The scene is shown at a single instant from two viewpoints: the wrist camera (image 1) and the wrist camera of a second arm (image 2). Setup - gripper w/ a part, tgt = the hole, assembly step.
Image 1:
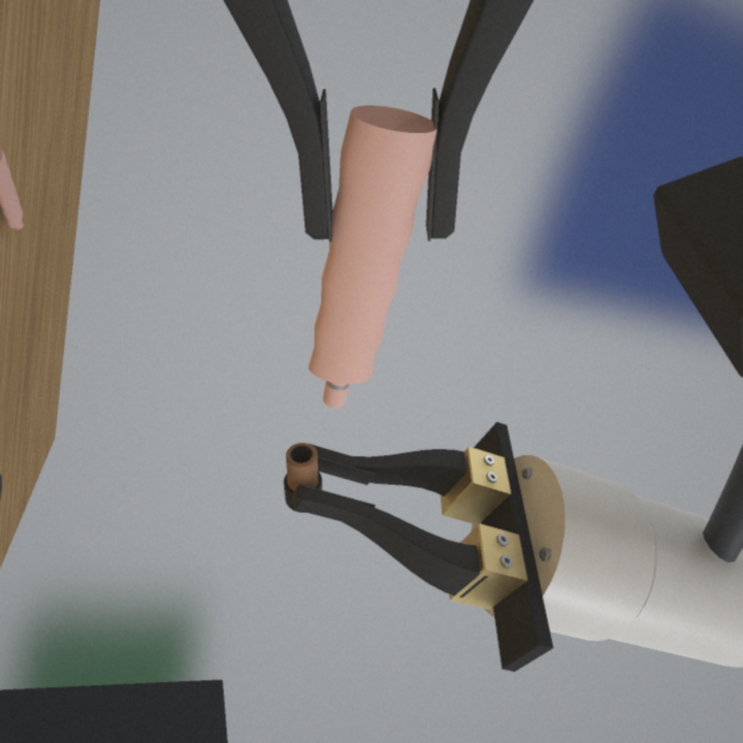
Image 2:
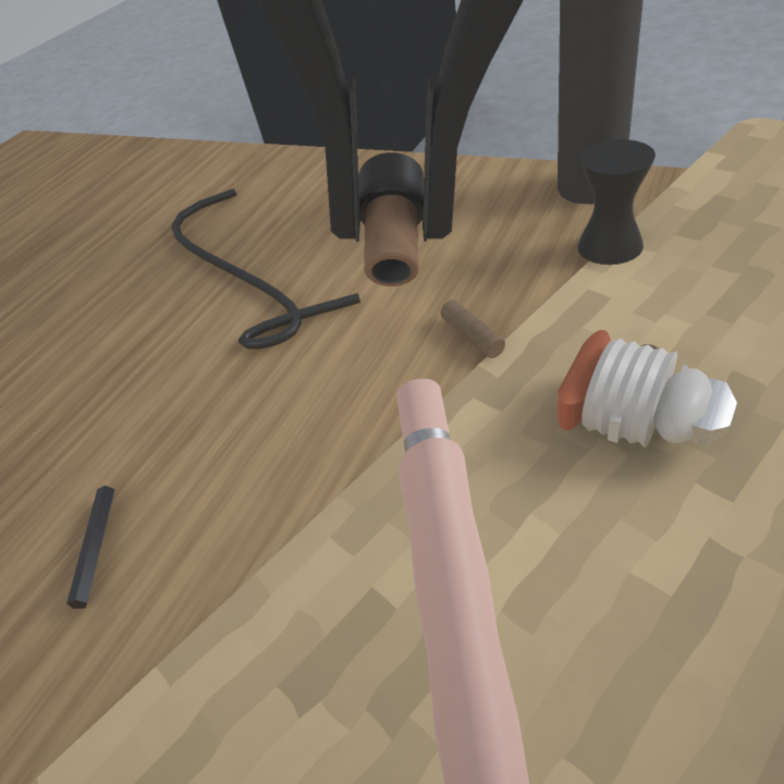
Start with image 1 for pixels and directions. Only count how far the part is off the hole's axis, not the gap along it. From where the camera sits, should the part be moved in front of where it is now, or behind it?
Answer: behind
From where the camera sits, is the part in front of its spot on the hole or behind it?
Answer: in front
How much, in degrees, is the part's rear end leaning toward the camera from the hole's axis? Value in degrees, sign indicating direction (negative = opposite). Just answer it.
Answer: 8
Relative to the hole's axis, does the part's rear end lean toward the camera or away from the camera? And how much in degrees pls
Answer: toward, 8 degrees
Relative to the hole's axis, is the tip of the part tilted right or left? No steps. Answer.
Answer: left
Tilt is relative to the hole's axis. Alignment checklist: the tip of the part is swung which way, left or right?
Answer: left
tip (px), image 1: (334, 399)
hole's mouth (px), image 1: (301, 454)
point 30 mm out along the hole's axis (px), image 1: (297, 388)
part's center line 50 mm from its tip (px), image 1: (362, 266)
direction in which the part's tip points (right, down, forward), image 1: [-0.17, 0.64, 0.75]
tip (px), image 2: (418, 390)
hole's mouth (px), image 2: (391, 271)
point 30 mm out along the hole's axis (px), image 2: (391, 418)
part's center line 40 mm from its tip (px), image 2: (467, 676)
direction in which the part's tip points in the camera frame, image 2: [-0.12, -0.82, 0.56]
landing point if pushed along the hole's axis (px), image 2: (414, 233)
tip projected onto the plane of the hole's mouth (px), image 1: (334, 465)
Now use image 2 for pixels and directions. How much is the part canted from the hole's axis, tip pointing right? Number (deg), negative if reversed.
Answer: -7
